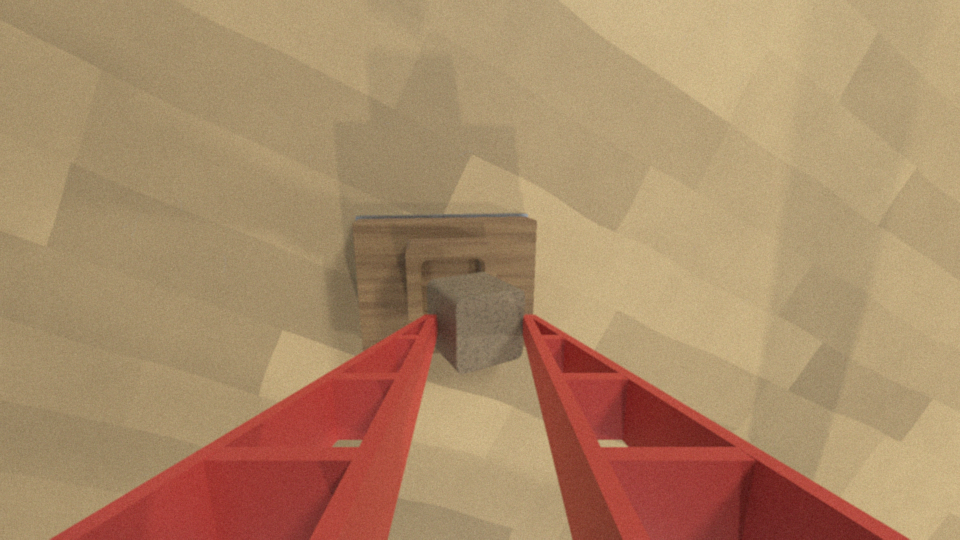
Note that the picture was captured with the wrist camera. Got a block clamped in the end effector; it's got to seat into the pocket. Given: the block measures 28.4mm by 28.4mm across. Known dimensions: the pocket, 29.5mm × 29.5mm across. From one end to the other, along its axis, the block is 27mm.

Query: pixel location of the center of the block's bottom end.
(459, 307)

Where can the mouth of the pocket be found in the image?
(452, 289)

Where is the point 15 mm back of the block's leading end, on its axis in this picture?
(475, 319)

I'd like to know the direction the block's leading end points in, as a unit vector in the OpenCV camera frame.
[-0.48, -0.23, 0.85]

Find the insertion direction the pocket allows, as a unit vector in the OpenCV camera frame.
[-0.17, -0.25, 0.95]

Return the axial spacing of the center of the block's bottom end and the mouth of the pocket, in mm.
25.8

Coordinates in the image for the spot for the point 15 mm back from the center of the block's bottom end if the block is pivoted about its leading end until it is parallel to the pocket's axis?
(463, 320)

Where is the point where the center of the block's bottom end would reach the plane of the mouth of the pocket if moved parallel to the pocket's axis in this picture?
(452, 289)

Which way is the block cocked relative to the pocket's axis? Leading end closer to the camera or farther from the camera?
closer

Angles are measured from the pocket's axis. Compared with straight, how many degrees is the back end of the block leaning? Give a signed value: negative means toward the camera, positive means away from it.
+6°

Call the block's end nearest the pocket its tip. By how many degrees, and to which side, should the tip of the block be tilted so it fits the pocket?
18° to the right

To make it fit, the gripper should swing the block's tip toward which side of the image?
Right

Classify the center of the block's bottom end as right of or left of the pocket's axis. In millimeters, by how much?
0.3 mm right

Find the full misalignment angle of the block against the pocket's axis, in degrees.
19
